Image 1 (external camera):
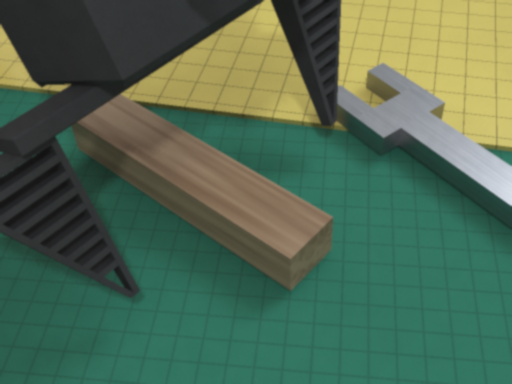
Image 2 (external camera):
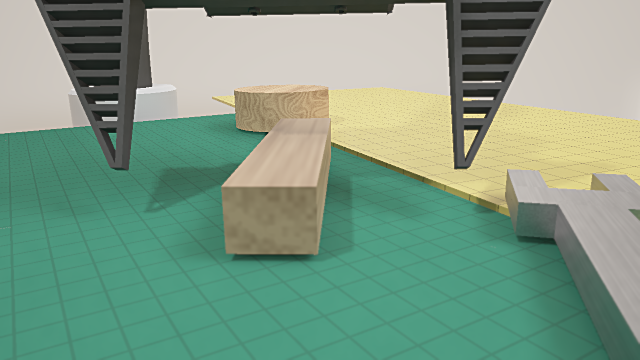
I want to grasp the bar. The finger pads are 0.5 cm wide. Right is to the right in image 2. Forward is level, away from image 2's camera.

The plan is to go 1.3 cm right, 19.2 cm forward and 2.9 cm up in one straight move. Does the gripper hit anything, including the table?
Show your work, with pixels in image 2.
Path of the gripper's tip: (287, 168) to (323, 59)
Height above the table: 1.5 cm to 4.4 cm
Nothing is in the way.
Answer: No
